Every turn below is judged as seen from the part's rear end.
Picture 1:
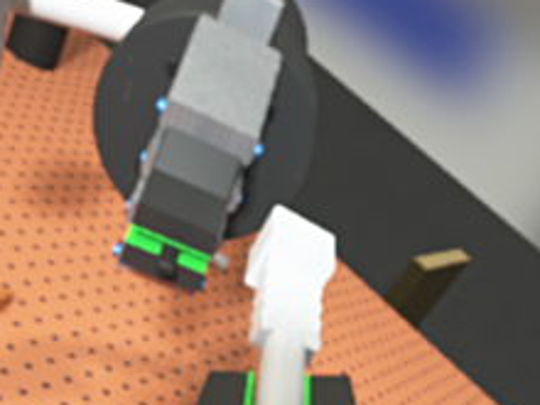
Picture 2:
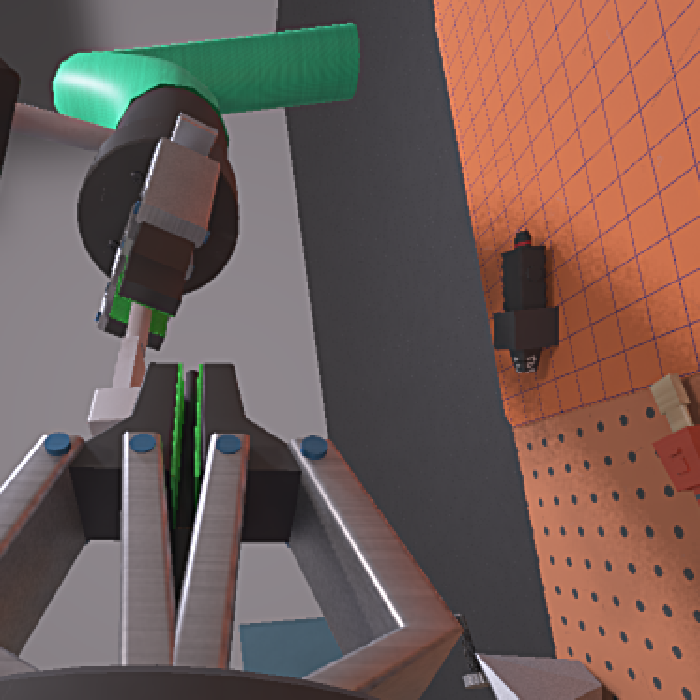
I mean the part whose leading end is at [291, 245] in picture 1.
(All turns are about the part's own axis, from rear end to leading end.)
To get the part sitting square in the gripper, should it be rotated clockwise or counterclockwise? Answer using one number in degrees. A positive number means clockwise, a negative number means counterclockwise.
-29
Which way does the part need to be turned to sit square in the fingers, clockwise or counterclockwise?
counterclockwise
